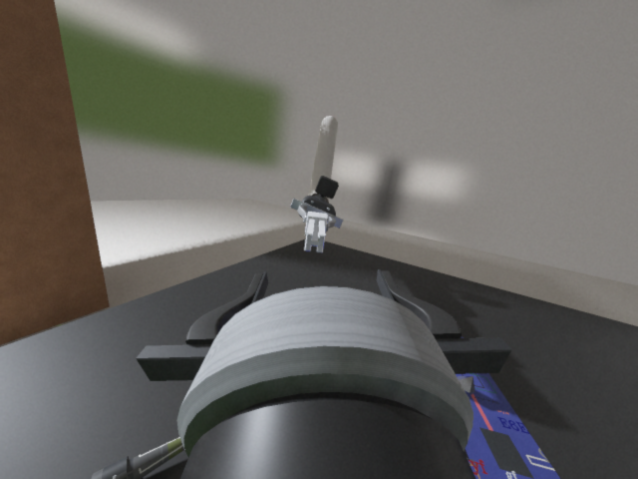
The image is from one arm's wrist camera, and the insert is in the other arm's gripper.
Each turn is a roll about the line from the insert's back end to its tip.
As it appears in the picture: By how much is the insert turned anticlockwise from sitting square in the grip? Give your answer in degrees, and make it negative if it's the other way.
15

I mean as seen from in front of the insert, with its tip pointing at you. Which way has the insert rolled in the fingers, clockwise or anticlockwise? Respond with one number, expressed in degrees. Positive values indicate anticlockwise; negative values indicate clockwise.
15

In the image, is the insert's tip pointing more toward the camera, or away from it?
Toward

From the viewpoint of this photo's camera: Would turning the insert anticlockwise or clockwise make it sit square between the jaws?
Clockwise

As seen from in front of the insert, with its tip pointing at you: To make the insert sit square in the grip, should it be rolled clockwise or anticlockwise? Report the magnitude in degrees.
15 degrees clockwise
